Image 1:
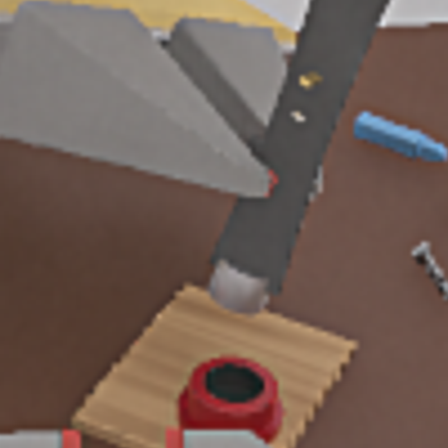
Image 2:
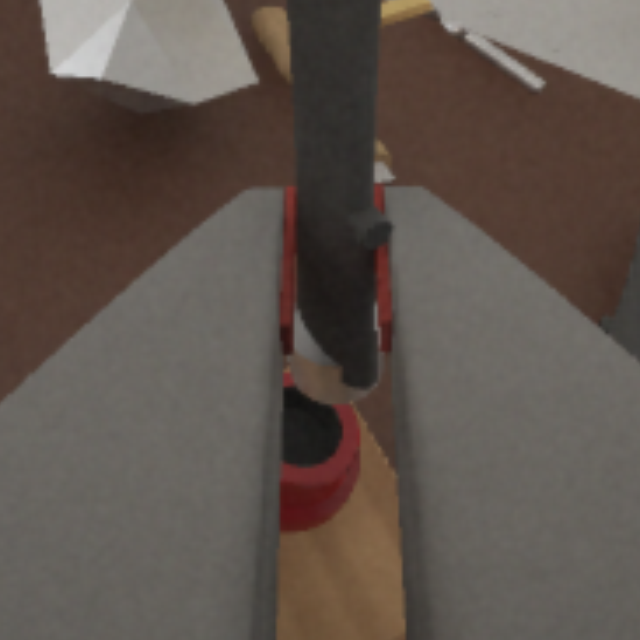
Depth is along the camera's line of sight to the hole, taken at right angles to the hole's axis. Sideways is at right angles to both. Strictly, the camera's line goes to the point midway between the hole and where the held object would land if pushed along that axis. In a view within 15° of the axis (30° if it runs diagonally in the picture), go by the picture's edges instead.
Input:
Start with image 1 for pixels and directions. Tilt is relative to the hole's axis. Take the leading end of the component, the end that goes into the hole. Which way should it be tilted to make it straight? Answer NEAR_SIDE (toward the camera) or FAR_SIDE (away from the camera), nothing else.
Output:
FAR_SIDE
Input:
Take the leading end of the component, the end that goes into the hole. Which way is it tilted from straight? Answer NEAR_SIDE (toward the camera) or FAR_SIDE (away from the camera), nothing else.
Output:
NEAR_SIDE
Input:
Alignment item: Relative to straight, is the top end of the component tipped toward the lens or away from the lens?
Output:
The top end is tipped 11° away from the lens.
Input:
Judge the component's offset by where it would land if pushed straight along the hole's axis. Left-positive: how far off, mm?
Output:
2.0 mm
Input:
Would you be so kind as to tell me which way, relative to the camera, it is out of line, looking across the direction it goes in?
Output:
Away from the camera
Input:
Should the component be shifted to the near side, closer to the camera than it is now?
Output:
Yes
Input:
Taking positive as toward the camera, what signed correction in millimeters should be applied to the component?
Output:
+2.4 mm
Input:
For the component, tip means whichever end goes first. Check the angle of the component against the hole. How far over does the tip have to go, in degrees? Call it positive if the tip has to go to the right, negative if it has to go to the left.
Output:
+12°
